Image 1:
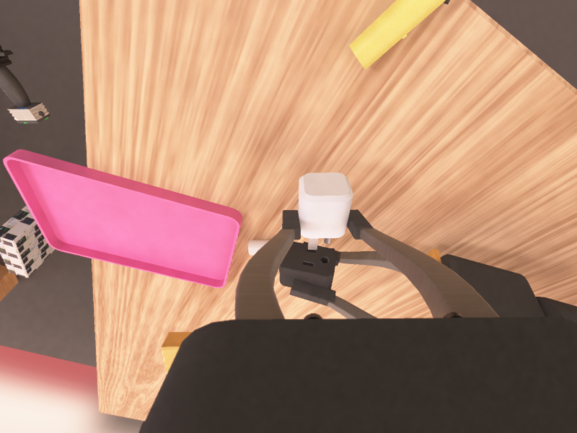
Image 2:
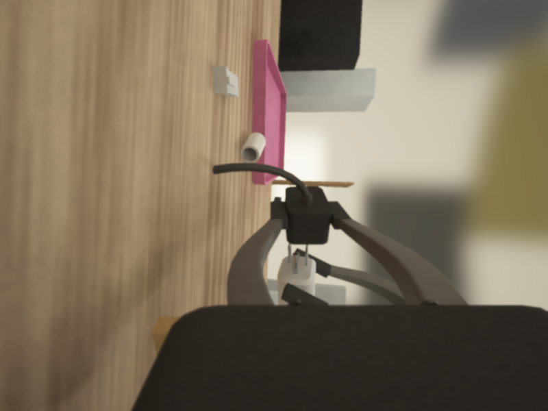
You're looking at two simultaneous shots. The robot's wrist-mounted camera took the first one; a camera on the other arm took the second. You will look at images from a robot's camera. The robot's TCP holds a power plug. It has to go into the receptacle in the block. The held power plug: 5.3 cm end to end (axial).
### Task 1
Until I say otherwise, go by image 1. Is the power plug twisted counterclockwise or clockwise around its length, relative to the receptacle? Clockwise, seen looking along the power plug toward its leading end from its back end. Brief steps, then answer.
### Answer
Across its leading end, its midline runs from (307, 242) to (330, 241)
Matched to the receptacle, that would run from (307, 239) to (330, 244)
So it's rolled about 14° counterclockwise
=> Counterclockwise
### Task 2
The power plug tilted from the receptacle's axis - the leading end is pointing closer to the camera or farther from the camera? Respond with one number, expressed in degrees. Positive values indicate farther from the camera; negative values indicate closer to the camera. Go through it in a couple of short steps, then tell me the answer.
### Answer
If it were straight, the power plug would be seen about 42° from end-on
It's seen about 40° from end-on
Its back end leans 42 - 40 = 2° closer to the camera, so its leading end points farther from the camera
=> 2
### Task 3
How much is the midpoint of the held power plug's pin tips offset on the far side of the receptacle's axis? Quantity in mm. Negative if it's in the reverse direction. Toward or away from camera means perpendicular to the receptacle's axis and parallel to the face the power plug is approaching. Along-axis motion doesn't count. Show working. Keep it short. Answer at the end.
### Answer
Image 1: leading end at (318, 241), receptacle at (316, 258)
Image 2: leading end at (297, 248), receptacle at (304, 232)
Let g be the gap along the axis, d the offset away from image 1's camera, and s the offset to the right in image 1
s ≈ 0.2 mm
In image 1 it looks 11.7 mm out along the axis: 0.63 g + 0.78 d = 11.7
In image 2 it looks -4.2 mm across the axis (right is positive): -1.0 d + 0.09 s = -4.2
Solving: g = 13.3 mm, d = 4.2 mm
=> 4.2
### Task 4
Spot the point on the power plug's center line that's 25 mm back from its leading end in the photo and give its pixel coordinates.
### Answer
(321, 217)
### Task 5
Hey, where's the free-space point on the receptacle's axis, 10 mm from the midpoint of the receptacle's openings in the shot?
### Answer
(317, 249)
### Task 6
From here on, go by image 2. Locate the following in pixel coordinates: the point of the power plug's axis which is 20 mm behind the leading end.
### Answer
(297, 269)
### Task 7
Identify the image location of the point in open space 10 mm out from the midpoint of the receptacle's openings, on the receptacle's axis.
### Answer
(303, 244)
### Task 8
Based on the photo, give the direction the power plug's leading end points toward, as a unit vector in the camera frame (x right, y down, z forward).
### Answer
[-0.05, -0.88, -0.47]
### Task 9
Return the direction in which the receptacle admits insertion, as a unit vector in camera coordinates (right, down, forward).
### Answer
[0.00, -0.88, -0.47]
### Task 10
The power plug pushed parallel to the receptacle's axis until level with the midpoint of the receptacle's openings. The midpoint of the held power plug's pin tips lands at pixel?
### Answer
(298, 232)
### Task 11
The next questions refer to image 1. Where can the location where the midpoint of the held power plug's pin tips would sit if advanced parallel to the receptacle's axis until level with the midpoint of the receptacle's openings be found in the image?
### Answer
(317, 253)
